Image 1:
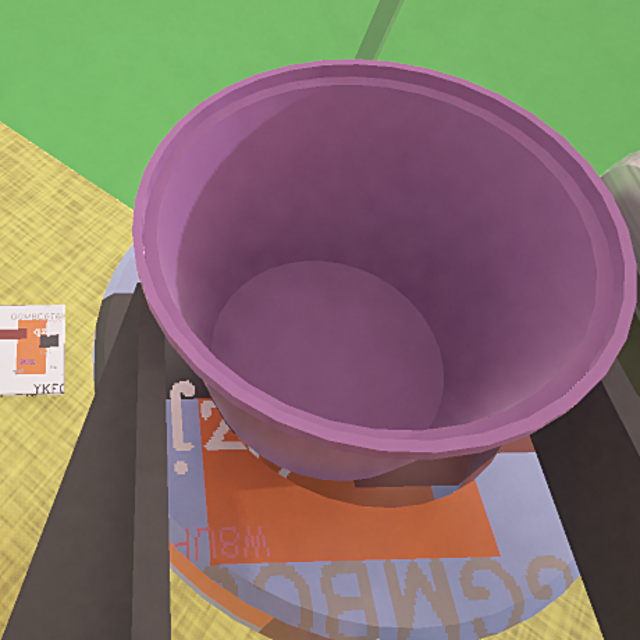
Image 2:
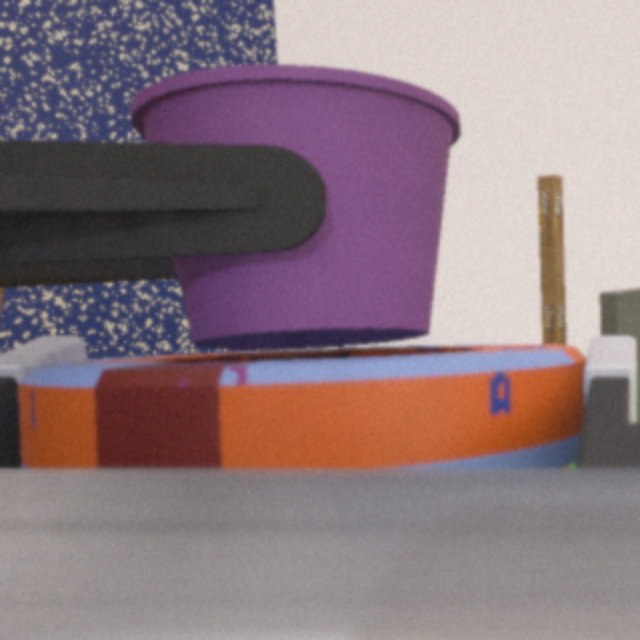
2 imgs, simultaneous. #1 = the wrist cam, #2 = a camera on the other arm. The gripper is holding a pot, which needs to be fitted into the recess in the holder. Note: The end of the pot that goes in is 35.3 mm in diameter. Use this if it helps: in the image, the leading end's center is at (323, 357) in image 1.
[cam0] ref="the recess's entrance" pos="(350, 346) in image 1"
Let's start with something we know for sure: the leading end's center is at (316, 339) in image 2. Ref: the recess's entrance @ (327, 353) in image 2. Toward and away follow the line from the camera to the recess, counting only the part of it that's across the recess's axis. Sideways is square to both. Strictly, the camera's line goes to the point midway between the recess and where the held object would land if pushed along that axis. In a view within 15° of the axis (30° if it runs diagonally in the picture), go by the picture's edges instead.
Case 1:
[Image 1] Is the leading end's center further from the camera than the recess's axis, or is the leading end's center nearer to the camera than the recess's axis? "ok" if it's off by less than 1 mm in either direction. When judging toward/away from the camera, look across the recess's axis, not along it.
nearer

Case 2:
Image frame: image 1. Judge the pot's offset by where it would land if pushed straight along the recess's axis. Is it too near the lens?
Yes

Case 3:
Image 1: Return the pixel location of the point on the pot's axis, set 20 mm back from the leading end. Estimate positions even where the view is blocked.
(343, 289)

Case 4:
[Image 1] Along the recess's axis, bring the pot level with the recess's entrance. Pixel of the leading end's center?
(319, 364)

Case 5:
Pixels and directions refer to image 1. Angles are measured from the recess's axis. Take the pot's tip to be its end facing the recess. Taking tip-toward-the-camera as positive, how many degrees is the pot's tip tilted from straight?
-5 degrees

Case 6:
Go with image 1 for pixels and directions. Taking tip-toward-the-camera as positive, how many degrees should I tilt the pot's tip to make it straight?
5 degrees

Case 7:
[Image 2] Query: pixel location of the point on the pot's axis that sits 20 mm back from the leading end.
(310, 215)

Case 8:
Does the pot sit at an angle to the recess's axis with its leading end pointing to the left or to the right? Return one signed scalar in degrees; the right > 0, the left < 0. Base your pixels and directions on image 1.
3

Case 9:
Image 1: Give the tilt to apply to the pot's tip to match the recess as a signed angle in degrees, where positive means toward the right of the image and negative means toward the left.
-3°

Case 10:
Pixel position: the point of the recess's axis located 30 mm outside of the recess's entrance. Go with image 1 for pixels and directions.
(414, 223)

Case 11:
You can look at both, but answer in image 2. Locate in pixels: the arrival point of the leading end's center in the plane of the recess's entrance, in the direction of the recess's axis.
(316, 353)
